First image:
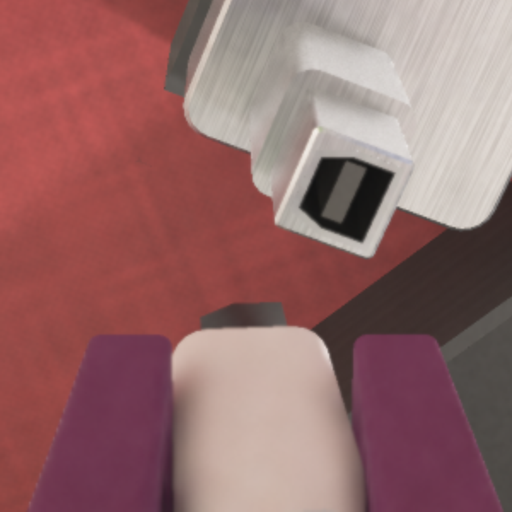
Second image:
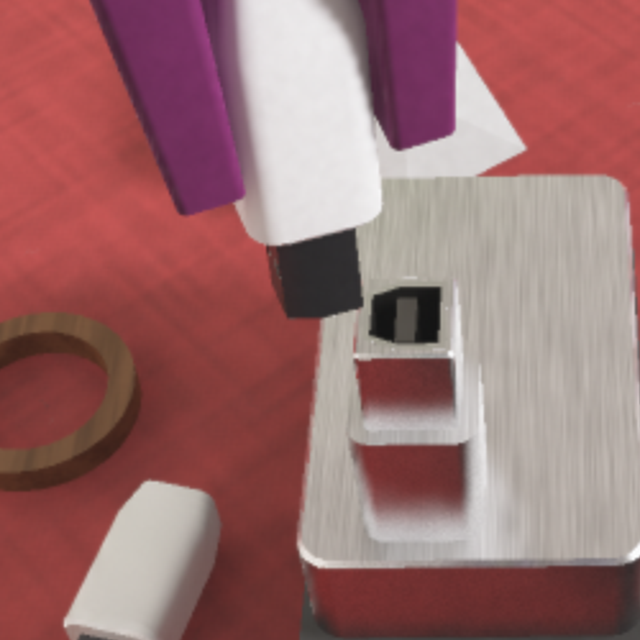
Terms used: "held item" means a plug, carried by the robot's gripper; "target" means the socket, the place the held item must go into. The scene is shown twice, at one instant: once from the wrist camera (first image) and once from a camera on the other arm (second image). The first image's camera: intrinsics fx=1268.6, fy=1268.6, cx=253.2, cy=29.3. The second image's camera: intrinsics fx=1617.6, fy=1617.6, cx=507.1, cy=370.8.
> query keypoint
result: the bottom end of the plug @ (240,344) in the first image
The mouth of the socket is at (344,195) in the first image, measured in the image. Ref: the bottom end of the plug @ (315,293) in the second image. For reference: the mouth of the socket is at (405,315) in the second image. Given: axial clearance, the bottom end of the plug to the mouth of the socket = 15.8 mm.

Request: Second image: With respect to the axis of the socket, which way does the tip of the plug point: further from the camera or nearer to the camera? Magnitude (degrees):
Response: nearer, 6°
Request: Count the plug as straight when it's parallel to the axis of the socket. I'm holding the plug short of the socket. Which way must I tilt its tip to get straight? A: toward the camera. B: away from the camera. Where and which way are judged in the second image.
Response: B
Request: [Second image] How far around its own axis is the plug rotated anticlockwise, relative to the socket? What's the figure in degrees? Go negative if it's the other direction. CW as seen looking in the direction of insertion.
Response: 22
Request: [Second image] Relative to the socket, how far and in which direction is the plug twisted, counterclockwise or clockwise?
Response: It's twisted 22° counterclockwise.
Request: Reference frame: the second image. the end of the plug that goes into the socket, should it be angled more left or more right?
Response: right
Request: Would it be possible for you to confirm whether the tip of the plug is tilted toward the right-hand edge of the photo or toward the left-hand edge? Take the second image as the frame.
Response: It is tilted toward the left-hand edge.
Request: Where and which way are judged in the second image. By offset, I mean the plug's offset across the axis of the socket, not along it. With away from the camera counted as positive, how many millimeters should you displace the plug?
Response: 9.7 mm
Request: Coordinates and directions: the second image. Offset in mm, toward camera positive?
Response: 9.7 mm
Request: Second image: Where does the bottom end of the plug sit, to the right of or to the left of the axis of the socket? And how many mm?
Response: left, 8.8 mm
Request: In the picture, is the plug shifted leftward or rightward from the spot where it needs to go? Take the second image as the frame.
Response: It's shifted leftward.
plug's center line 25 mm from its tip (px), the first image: (262,490)
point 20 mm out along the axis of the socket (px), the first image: (365,288)
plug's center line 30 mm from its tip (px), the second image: (279,25)
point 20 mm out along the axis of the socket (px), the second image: (389,181)
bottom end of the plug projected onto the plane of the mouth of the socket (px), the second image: (333,395)
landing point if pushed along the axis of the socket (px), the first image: (239,265)
